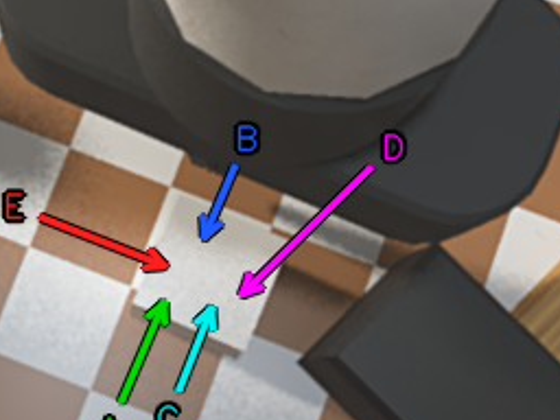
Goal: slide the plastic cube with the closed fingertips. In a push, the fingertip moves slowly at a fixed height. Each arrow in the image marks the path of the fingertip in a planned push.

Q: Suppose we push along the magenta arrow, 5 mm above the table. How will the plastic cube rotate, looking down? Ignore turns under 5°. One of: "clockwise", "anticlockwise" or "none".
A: clockwise
